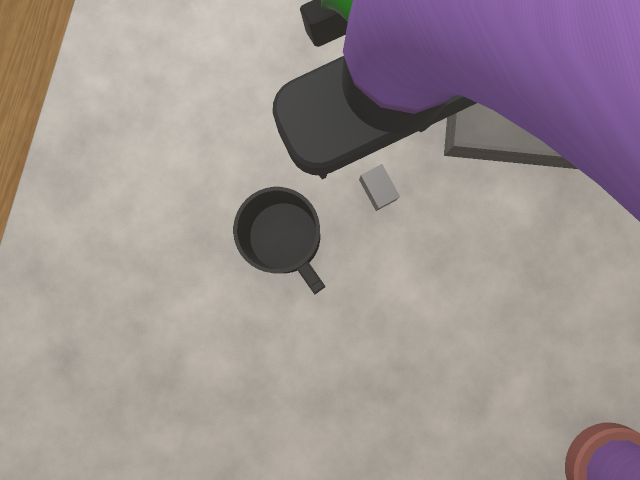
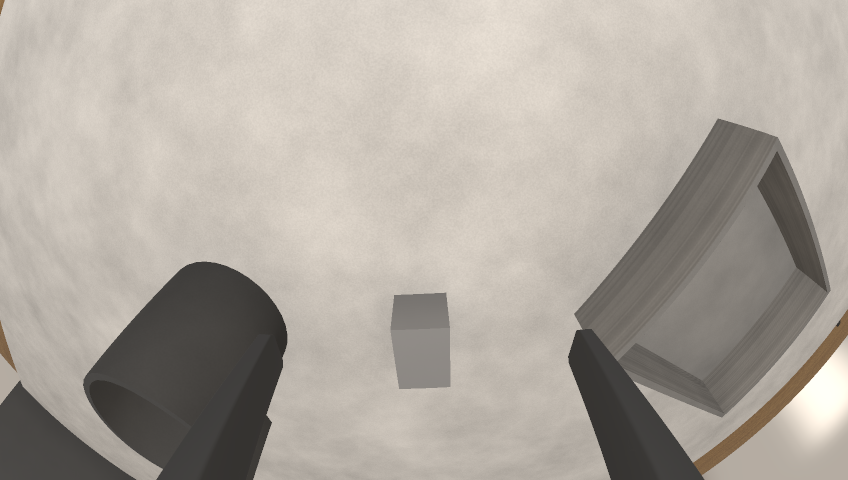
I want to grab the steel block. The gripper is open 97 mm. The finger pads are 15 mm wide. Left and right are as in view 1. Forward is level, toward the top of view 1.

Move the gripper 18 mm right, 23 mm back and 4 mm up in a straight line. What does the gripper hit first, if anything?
Nothing
